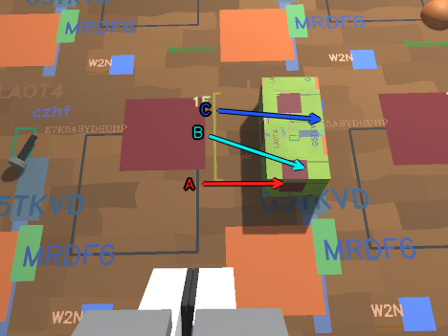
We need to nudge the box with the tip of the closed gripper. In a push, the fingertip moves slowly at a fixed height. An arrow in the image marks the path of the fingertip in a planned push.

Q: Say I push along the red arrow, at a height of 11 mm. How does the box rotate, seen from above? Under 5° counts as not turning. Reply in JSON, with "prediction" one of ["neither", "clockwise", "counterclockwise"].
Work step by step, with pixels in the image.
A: The push goes from (203, 183) to (281, 183).
In the image, it goes mostly right.
The center of mass is at (290, 136). Projected to the push's height, it's at (289, 140).
The push's line passes below the center of mass.
Pushing right, below the center of mass, turns it counterclockwise.
Answer: {"prediction": "counterclockwise"}
